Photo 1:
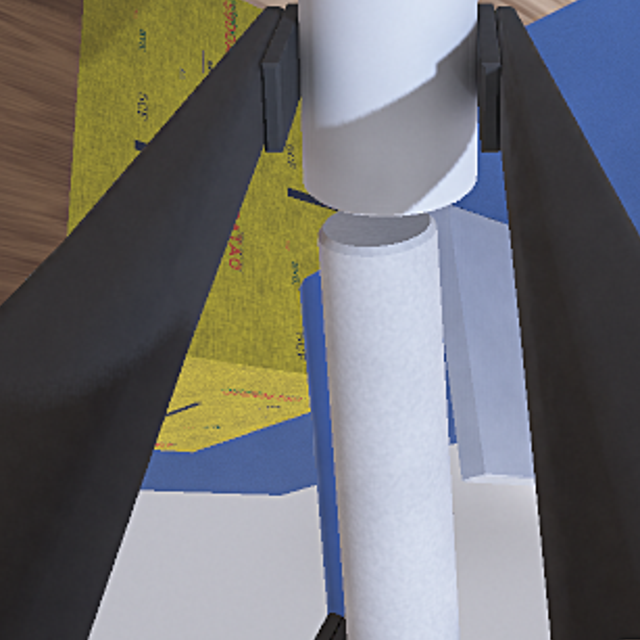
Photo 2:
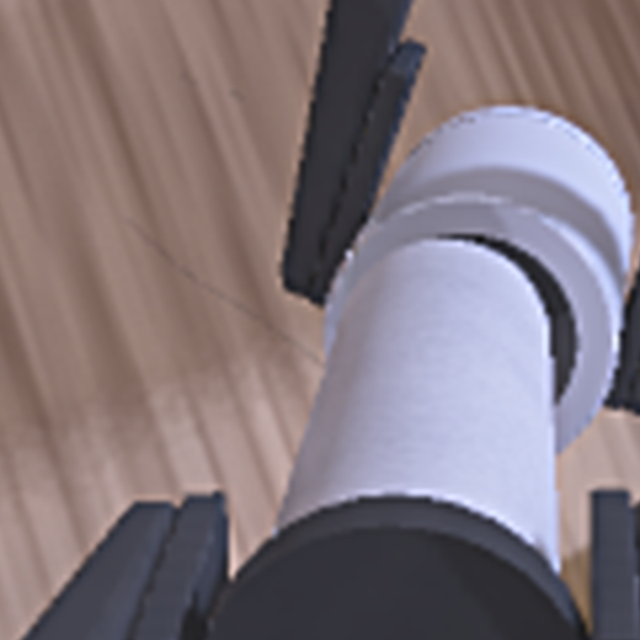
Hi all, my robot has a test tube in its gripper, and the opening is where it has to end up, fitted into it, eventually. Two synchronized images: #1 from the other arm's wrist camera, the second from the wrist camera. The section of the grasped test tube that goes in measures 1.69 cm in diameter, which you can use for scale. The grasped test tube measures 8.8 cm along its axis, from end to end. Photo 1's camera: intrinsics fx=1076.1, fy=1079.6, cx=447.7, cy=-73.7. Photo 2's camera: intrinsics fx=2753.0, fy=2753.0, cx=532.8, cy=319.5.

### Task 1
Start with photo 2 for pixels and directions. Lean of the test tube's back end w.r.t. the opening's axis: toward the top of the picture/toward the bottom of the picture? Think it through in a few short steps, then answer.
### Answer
Tip at (444, 340)
50 mm back along its center line: (421, 512)
If it were straight, that would be at (370, 534)
The difference has a component of 22.5 px toward the top of the picture
At about 15.29 px/mm, that's 22.5 / 15.29 = 1.5 mm
Its back end leans asin(1.5 / 50) = 2° that way, so its tip points toward the bottom of the picture
Answer: Up

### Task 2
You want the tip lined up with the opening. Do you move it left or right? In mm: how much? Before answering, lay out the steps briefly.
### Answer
Tip at (444, 340), opening at (469, 341)
Gap along the axis ≈ 6.3 mm
Pushed straight in, it lands at (451, 322)
Its miss has a component of 17.6 px left
Scale that way ≈ 12.09 px/mm
Offset = 17.6 / 12.09 = 1.5 mm
Answer: 1.5 mm right

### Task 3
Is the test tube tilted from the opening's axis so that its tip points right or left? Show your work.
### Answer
Tip at (444, 340)
50 mm back along its center line: (421, 512)
If it were straight, that would be at (370, 534)
The difference has a component of 51.1 px right
At about 15.94 px/mm, that's 51.1 / 15.94 = 3.2 mm
Its back end leans asin(3.2 / 50) = 4° that way, so its tip points left
Answer: Left

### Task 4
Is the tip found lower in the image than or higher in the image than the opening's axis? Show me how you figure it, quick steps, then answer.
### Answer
Tip at (444, 340), opening at (469, 341)
Gap along the axis ≈ 6.3 mm
Pushed straight in, it lands at (451, 322)
Its miss has a component of 18.6 px toward the top of the picture
Scale that way ≈ 11.78 px/mm
Offset = 18.6 / 11.78 = 1.6 mm
Answer: Higher
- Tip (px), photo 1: (377, 223)
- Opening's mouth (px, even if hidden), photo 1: (390, 178)
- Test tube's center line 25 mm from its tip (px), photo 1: (387, 386)
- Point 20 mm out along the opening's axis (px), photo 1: (391, 307)
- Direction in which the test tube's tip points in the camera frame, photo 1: [-0.05, -0.99, -0.15]
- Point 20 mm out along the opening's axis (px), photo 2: (447, 405)
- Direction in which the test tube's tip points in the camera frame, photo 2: [0.00, -0.21, 0.98]
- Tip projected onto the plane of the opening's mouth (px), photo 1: (376, 181)

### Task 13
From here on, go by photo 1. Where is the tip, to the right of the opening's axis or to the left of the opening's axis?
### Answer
Left

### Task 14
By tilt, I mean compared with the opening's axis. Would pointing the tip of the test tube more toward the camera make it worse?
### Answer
No
